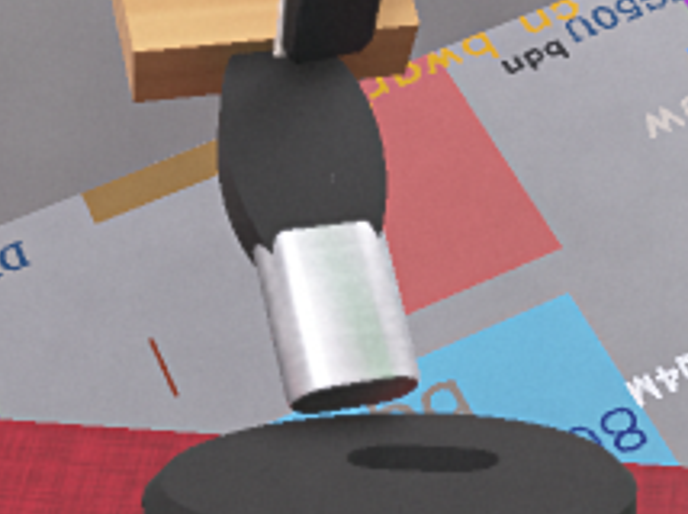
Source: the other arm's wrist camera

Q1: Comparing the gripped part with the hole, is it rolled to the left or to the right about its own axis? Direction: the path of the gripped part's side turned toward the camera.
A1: right
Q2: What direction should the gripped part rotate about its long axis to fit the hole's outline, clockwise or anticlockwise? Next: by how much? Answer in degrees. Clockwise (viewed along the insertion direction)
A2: clockwise, 27 degrees
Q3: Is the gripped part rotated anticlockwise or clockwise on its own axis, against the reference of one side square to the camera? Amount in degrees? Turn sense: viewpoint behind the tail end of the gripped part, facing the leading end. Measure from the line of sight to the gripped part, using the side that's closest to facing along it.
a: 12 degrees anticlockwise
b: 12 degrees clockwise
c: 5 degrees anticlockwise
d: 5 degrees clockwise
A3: a
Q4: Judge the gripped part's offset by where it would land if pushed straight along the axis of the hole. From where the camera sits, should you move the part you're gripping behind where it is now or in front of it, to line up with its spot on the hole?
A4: In front
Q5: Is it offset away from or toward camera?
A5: Away
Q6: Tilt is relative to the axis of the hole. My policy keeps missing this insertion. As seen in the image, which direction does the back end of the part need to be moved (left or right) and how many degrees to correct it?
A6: Right, 12 degrees
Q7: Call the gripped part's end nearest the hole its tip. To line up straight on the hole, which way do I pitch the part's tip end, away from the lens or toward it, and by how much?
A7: Away from the lens, 32°
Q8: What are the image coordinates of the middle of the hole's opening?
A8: (422, 458)
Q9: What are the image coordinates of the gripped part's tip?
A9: (355, 395)
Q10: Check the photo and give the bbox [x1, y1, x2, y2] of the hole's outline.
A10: [345, 444, 500, 472]
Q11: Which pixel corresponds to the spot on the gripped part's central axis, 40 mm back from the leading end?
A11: (276, 64)
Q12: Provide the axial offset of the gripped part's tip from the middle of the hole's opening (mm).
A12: 3 mm
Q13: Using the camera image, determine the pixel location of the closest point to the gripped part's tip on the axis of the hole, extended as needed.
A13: (422, 429)
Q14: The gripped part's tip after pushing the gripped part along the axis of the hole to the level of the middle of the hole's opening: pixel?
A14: (356, 422)
